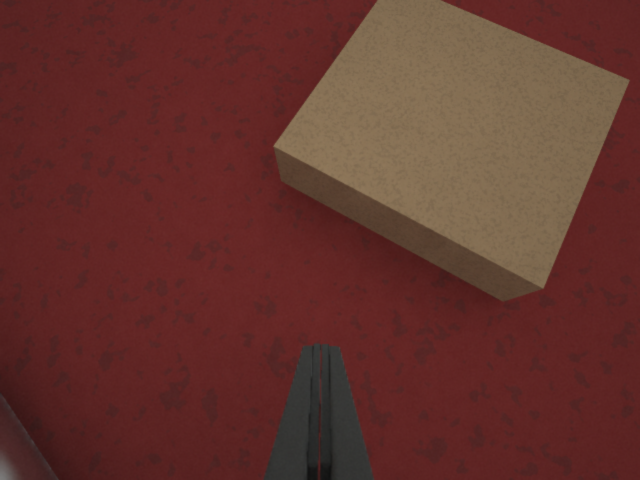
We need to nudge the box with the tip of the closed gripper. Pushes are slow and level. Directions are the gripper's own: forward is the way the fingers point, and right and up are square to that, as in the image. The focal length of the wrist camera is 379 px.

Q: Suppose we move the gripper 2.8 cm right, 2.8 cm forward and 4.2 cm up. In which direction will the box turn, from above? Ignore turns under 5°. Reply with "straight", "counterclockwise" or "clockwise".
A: straight
